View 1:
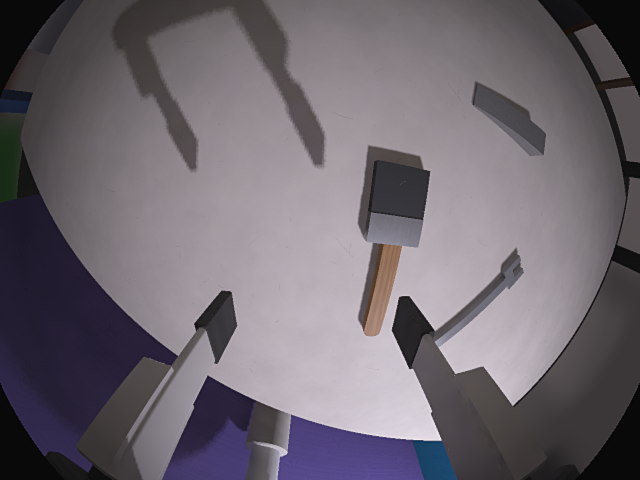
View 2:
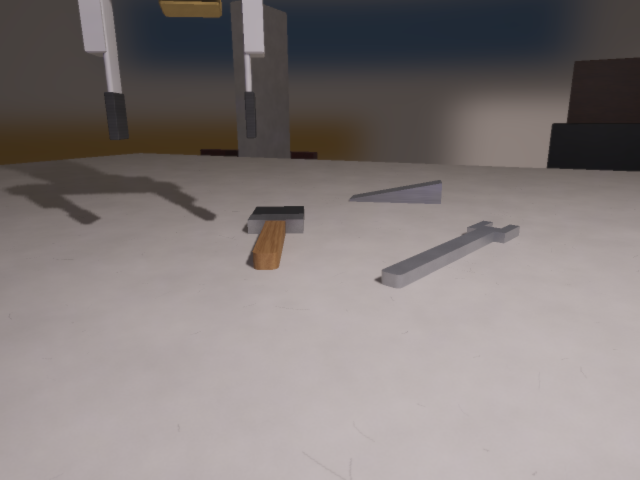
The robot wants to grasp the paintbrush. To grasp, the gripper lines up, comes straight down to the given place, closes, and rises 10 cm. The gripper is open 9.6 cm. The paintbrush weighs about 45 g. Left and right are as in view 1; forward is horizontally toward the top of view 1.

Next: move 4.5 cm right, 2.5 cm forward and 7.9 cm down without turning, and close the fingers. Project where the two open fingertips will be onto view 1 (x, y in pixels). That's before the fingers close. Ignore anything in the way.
[312, 236] and [415, 240]

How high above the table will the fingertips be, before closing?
0.7 cm

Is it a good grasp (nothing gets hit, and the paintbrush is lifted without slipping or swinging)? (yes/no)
no

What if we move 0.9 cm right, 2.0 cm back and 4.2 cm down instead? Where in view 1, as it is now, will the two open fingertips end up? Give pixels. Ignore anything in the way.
[266, 303] and [385, 306]
